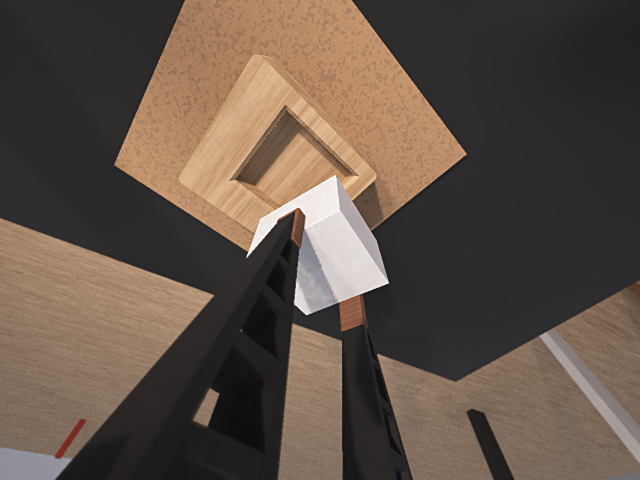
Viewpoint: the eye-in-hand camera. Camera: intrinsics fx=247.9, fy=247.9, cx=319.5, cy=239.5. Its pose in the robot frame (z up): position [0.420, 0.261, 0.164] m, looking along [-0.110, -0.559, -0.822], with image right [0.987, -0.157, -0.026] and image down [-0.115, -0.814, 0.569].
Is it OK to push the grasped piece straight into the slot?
Not yet. Swing the grasped piece's rear end 2 degrees nearer to the camera, pivoting on its leading end. Turn it 15 degrees anticlockwise, as seen from its rear end. Move the grasped piece 18.0 mm to the left and 16.9 mm nearer to the camera. Then push it straight in.
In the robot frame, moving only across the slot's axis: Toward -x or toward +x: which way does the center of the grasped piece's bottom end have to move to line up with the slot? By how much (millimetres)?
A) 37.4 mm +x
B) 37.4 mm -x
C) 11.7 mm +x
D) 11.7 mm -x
D
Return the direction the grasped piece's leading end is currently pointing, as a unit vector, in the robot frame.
[-0.01, 0.05, -1.00]
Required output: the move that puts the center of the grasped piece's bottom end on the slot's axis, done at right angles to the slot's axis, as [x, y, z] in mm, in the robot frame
[-11.7, 21.8, 0.0]
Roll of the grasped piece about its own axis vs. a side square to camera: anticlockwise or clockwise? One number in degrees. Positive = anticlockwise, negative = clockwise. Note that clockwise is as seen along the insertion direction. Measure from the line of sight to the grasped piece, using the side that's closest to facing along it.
33
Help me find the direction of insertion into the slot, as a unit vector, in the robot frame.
[0.00, 0.00, -1.00]
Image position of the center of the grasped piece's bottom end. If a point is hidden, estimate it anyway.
[320, 229]
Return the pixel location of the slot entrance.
[293, 179]
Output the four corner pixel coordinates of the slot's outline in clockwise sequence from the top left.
[286, 111], [354, 176], [299, 230], [233, 181]
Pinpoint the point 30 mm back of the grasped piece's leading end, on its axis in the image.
[320, 270]
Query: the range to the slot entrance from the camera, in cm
13.8 cm
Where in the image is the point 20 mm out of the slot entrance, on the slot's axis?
[288, 194]
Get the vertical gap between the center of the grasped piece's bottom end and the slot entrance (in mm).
19.4 mm
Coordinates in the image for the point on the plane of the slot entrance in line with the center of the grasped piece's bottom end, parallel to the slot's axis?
[321, 211]
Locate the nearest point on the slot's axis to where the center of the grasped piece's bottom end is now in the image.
[288, 194]
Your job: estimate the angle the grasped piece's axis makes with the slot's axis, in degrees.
3 degrees
